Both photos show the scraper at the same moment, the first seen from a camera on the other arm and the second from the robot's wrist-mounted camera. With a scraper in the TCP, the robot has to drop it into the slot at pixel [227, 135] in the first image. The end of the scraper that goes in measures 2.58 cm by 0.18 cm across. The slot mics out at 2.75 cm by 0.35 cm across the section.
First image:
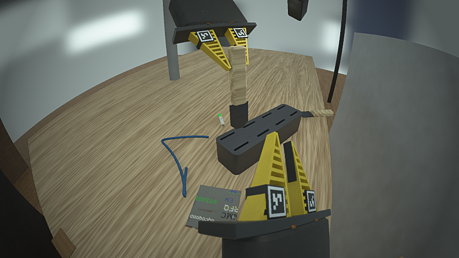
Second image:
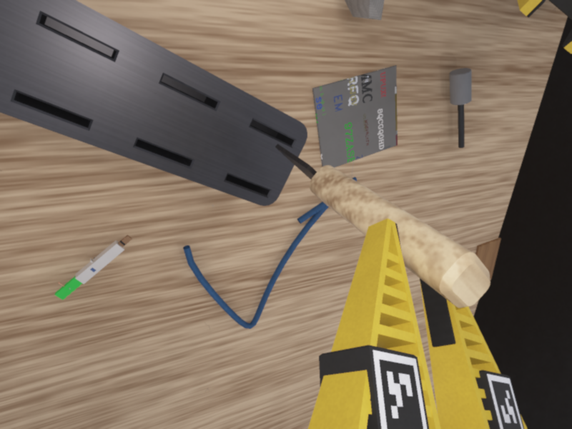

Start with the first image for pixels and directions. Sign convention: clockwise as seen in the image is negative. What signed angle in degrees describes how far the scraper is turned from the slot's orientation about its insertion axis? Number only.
-15
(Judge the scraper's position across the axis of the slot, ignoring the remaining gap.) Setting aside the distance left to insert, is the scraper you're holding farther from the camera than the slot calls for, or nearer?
Nearer
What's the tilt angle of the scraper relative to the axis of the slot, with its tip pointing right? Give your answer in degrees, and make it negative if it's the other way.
2
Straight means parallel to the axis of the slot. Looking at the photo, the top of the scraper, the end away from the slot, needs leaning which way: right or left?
right
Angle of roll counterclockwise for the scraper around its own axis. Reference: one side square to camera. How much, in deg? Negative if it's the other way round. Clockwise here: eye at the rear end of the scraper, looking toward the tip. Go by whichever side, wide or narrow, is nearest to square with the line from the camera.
27
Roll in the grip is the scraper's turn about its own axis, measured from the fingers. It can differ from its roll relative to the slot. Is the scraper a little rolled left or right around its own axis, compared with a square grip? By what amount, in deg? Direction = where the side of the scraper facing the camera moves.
left, 11°
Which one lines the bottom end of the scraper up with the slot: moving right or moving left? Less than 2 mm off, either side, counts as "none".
left
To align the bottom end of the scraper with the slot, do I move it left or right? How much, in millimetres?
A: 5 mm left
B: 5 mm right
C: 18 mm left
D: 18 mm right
C
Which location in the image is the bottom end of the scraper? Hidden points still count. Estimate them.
(239, 128)
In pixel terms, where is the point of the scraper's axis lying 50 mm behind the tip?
(238, 94)
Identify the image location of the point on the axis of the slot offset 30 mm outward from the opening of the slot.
(227, 119)
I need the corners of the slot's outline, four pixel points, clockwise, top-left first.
(219, 138), (233, 131), (234, 132), (221, 139)
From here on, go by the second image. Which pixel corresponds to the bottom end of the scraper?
(286, 156)
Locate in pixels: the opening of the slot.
(248, 185)
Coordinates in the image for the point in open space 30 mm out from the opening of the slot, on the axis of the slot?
(269, 205)
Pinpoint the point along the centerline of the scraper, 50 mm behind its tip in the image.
(344, 196)
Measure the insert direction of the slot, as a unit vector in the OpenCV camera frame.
[-0.42, -0.39, 0.82]
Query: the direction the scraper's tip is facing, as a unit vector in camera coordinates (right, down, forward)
[-0.43, -0.42, 0.80]
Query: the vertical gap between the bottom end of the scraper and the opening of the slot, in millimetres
27 mm
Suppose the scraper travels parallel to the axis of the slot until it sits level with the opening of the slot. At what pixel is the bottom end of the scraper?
(265, 143)
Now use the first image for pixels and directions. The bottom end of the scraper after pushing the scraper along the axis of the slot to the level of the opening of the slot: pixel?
(239, 142)
